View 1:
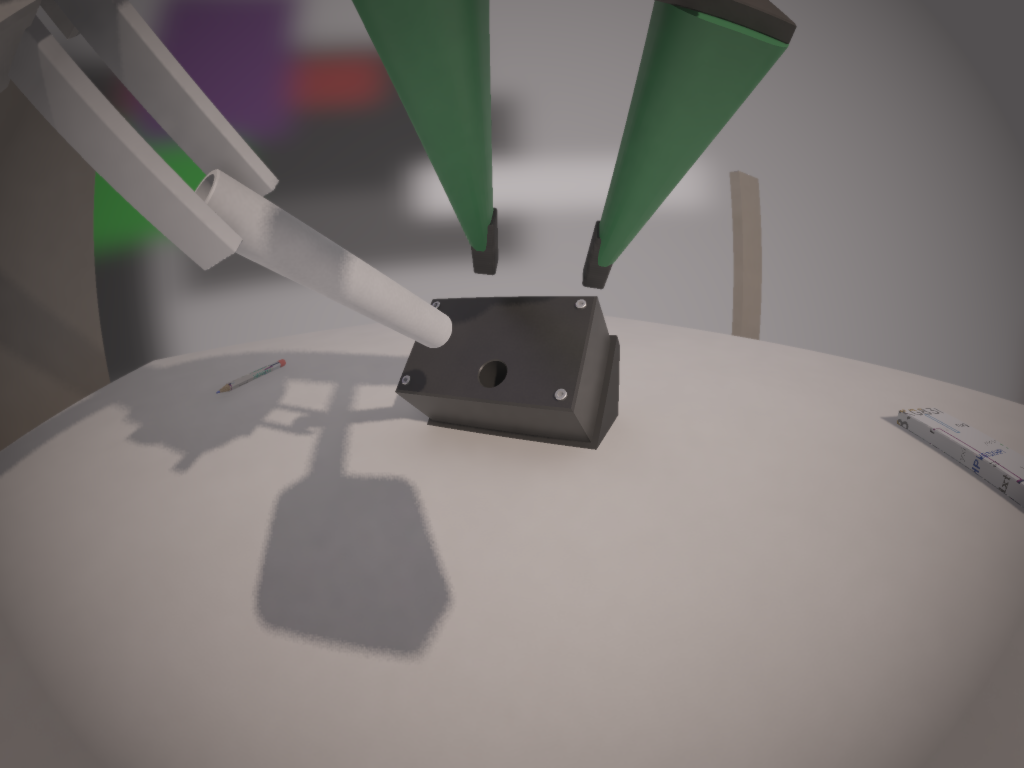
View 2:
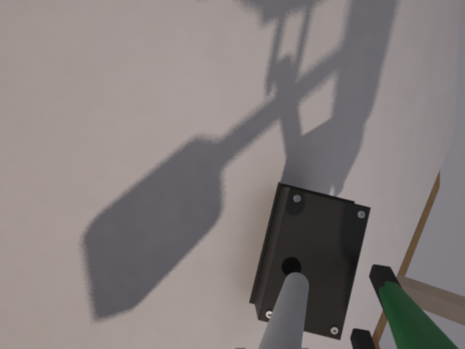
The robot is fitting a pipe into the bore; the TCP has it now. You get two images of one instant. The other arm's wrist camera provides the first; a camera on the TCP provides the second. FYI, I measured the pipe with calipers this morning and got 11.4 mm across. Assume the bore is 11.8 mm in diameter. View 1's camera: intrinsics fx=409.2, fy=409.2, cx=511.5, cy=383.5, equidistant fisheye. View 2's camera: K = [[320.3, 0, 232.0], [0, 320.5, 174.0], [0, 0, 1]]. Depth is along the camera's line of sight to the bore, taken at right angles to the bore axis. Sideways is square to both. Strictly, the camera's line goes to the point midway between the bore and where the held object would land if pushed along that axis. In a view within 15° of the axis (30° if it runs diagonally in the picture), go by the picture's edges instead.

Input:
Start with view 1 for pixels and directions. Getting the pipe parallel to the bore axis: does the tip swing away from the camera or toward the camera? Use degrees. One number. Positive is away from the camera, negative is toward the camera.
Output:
-12
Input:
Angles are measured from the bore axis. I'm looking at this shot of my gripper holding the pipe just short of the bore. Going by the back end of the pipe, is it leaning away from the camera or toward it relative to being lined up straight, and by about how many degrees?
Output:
Toward the camera, 12°
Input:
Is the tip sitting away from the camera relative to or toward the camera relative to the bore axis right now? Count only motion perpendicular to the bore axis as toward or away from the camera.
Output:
Toward
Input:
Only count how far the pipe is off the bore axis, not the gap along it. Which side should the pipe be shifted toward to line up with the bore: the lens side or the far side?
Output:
the far side
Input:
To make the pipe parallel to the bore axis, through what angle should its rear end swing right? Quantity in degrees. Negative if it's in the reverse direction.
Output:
10
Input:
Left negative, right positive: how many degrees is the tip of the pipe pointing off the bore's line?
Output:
10°
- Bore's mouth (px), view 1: (492, 373)
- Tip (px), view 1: (436, 330)
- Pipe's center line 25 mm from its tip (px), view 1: (387, 302)
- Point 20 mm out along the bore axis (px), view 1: (469, 346)
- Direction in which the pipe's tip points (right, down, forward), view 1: [0.36, 0.18, 0.92]
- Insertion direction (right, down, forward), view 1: [0.36, 0.44, 0.82]
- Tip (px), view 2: (296, 284)
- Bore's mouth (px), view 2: (291, 267)
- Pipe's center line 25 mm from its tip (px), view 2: (291, 303)
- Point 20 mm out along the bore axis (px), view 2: (299, 276)
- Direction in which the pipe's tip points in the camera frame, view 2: [0.27, 0.04, 0.96]
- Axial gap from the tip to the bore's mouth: 0.0393 m
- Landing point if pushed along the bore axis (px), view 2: (282, 264)
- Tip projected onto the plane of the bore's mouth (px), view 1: (487, 386)
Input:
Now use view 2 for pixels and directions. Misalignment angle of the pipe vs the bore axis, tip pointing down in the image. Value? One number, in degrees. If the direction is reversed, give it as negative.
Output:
0
